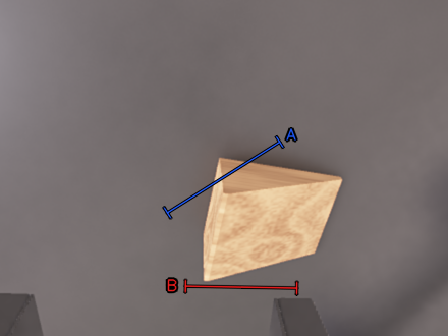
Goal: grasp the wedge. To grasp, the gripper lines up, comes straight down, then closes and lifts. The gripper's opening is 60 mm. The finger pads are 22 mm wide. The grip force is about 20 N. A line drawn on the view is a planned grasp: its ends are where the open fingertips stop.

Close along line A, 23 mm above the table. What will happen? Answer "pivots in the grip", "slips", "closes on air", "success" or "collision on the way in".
slips
